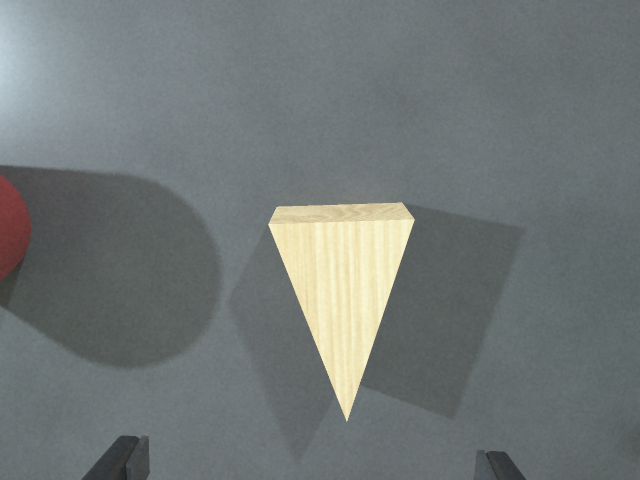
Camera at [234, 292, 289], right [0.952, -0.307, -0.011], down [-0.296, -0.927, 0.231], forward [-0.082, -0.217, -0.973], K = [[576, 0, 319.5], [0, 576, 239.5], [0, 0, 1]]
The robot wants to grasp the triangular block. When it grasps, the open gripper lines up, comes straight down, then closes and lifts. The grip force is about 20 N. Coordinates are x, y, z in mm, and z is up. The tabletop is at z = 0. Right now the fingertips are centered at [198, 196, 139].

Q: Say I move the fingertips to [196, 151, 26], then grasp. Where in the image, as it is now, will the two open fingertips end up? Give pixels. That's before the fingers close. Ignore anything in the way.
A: [245, 396] and [436, 404]

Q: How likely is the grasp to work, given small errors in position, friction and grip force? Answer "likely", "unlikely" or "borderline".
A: likely
